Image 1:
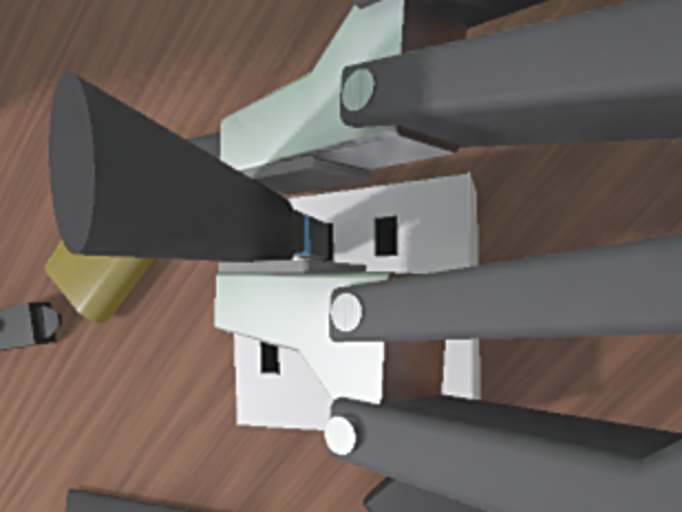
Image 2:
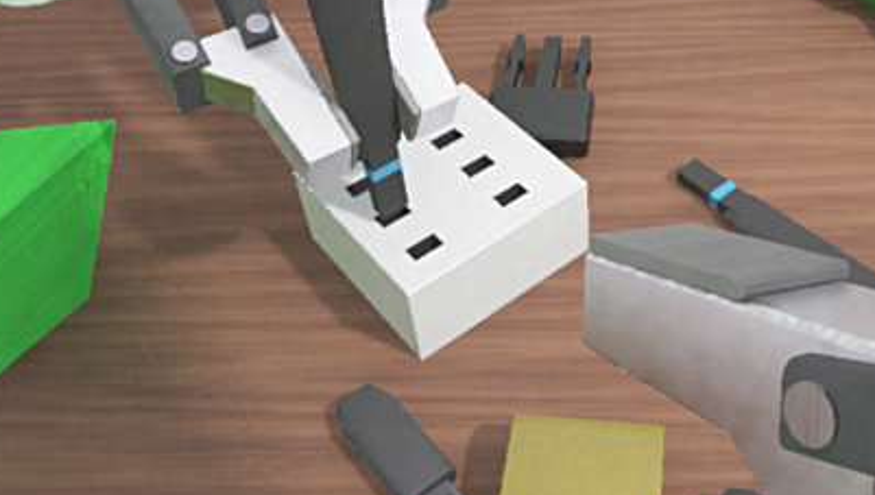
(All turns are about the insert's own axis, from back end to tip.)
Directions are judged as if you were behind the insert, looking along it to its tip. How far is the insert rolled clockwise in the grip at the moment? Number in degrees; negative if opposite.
-5

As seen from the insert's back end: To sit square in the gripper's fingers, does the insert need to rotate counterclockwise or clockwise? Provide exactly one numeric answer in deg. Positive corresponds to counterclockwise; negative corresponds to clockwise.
-5
